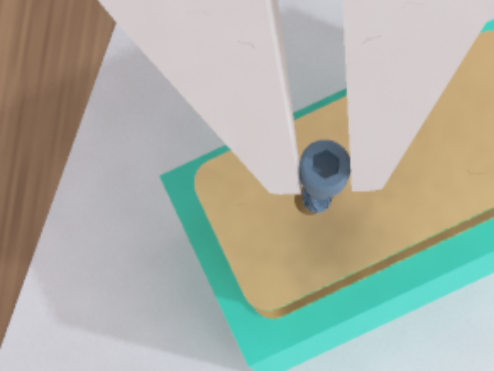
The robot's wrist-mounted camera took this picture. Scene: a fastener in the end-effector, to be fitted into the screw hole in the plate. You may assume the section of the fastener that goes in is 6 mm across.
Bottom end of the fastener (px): (316, 199)
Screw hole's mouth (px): (310, 199)
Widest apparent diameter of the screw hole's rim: 32 px
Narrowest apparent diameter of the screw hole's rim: 31 px
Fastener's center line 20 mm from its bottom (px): (324, 170)
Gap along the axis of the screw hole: 14 mm
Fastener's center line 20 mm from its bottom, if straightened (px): (310, 170)
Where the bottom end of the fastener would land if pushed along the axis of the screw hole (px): (320, 216)
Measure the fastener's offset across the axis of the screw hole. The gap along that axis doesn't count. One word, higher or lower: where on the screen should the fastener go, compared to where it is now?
higher
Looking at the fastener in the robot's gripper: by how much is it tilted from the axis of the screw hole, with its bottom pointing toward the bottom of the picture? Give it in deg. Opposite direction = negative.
0.0
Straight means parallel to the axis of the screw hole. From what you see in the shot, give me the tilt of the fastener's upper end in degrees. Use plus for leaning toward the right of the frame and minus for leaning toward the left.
7.1°
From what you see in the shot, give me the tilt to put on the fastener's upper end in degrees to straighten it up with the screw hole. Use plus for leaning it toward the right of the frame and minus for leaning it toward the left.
-7.1°
